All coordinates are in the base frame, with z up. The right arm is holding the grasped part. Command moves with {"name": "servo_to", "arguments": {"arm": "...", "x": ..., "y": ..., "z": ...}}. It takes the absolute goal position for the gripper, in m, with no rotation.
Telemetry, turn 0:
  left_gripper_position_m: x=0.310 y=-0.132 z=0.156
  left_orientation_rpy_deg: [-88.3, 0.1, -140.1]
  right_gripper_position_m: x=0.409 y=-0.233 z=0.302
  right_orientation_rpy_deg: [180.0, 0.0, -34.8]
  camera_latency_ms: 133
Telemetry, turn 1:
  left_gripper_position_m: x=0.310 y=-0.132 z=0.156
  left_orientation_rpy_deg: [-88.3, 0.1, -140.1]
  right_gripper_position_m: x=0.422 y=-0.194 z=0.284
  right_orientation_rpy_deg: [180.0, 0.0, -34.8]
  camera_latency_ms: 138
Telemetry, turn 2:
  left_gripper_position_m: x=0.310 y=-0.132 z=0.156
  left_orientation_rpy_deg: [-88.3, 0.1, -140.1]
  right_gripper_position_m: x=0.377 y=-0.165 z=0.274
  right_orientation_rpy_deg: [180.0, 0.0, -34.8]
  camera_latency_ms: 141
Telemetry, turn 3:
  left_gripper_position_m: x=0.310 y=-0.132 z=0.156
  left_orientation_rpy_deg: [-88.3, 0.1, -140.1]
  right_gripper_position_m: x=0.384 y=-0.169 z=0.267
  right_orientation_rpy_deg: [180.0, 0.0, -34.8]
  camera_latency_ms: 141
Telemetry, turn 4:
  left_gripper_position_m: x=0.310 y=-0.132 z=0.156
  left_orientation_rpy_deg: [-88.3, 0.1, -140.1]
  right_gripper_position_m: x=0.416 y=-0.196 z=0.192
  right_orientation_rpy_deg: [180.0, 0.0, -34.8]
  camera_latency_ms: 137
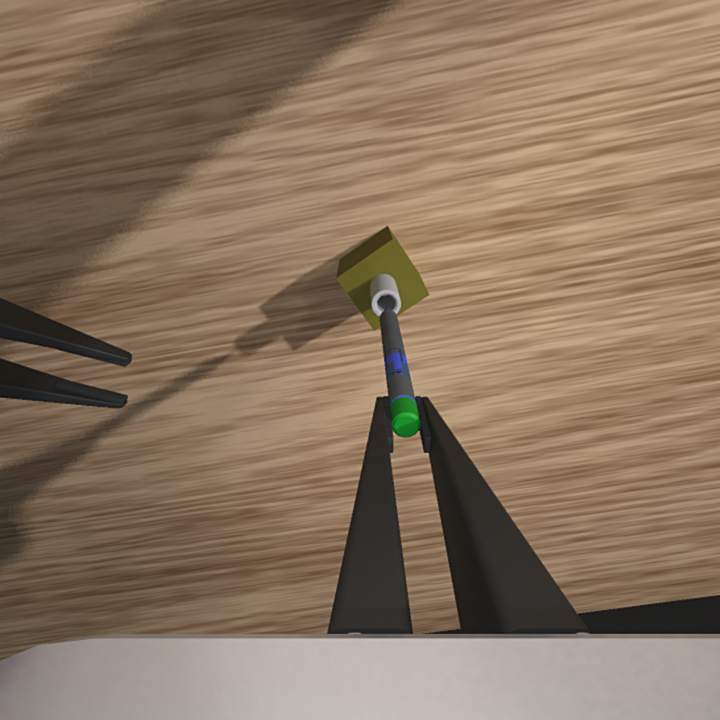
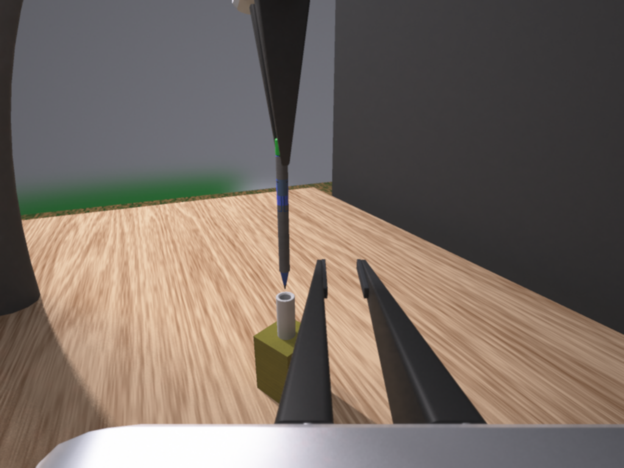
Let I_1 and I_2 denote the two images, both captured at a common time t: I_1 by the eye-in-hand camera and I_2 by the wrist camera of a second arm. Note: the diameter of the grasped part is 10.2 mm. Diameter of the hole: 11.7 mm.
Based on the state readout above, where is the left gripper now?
x=0.310 y=-0.132 z=0.156

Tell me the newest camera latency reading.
137 ms
